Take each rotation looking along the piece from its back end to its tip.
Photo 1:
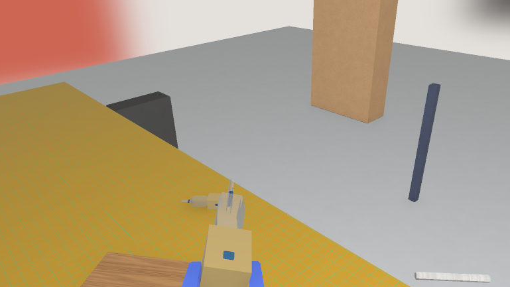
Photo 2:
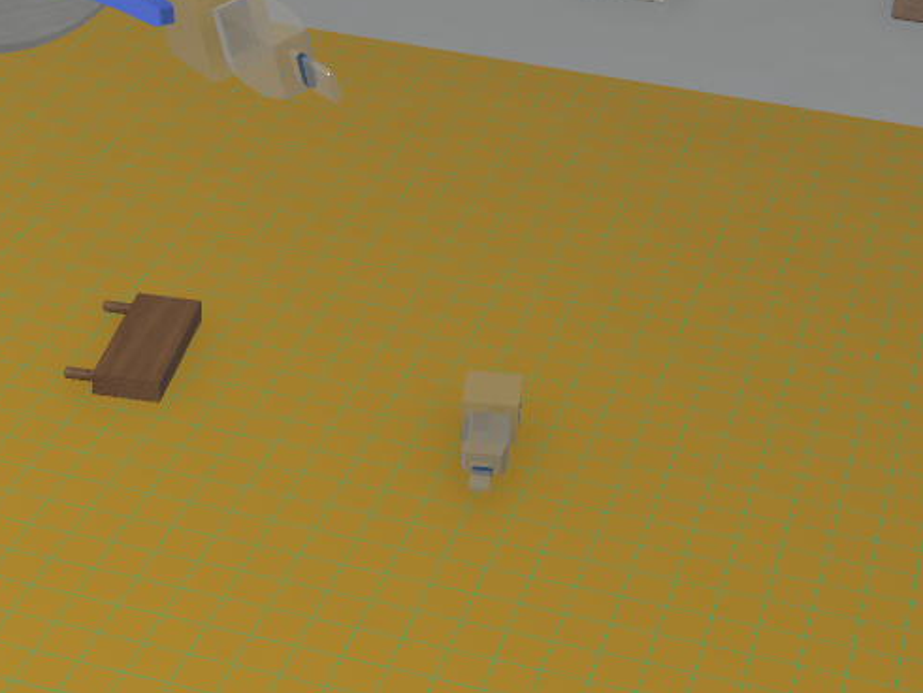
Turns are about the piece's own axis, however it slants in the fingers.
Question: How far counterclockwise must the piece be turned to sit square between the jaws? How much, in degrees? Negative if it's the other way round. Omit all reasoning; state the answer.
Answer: +12
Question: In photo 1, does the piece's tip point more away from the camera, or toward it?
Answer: Away
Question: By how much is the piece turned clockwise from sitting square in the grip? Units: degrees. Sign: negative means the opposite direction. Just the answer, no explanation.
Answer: +12
